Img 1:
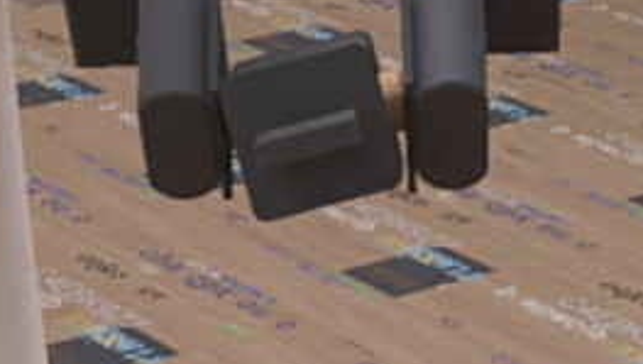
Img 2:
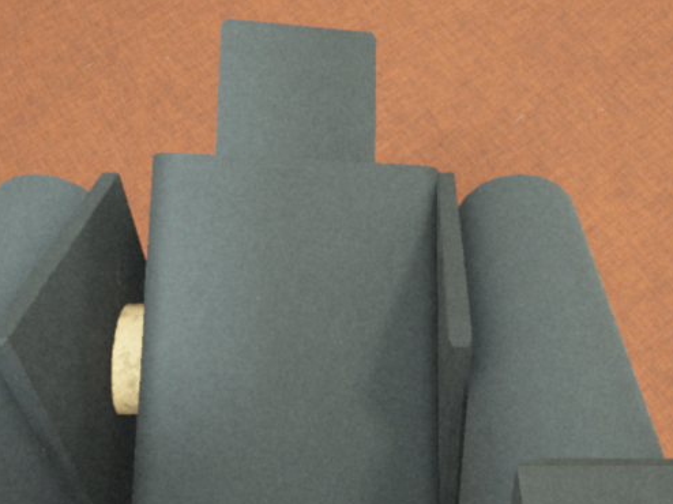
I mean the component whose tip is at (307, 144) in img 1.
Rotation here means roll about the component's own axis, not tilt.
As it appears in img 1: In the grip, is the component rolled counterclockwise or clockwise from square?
counterclockwise

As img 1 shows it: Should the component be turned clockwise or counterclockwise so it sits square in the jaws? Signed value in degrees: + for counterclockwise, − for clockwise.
-13

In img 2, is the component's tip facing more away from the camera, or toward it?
away
